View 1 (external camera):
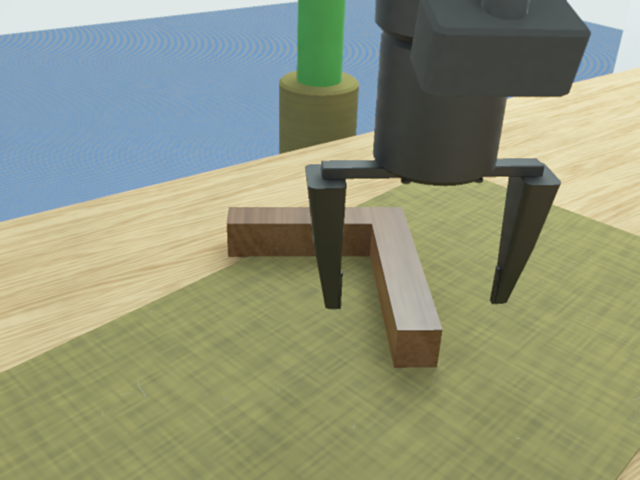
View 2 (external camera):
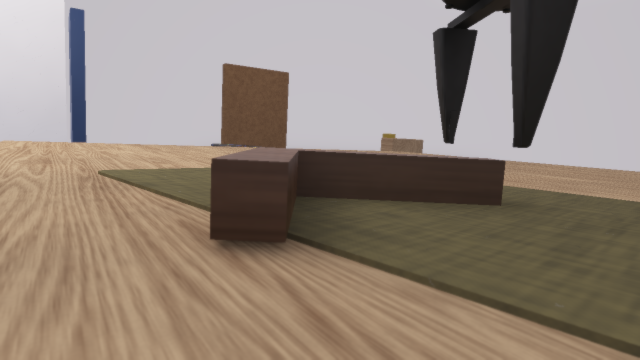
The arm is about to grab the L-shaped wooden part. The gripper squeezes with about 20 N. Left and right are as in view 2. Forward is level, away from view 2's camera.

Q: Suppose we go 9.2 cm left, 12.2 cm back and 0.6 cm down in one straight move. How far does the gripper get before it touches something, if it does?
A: All the way
